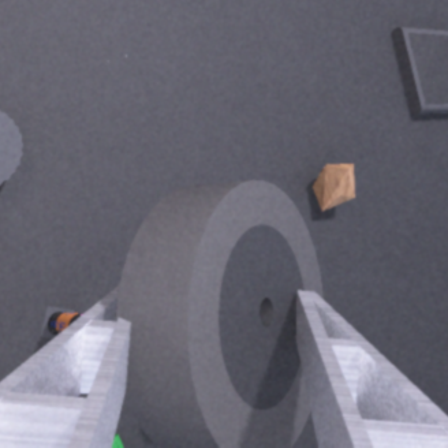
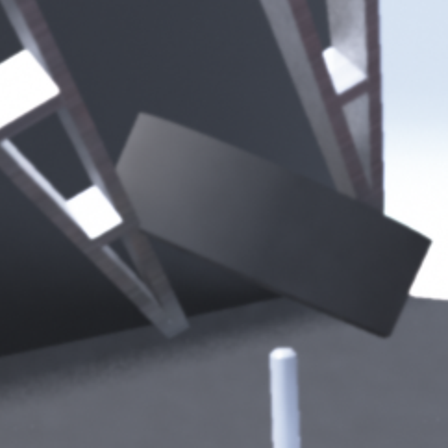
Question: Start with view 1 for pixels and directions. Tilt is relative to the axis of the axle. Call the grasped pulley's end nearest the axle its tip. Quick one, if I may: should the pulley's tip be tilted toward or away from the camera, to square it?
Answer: Away

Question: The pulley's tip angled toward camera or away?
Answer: toward

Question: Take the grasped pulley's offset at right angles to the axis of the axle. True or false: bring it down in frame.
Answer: True

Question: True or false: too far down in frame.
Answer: False

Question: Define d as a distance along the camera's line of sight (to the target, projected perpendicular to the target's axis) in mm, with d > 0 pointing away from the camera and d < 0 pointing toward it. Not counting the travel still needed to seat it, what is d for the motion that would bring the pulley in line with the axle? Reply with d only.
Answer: 6
